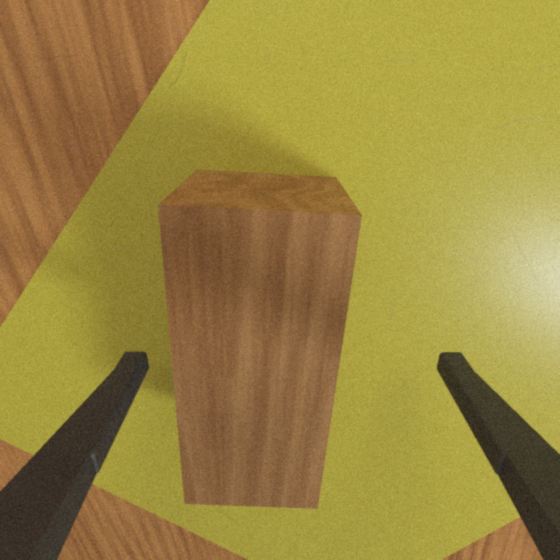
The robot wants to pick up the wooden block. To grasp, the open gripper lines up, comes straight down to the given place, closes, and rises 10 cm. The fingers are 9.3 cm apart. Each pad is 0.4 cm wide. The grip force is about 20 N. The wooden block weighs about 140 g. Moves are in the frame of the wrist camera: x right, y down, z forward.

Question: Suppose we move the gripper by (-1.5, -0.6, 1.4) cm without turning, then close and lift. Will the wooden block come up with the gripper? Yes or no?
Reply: Yes
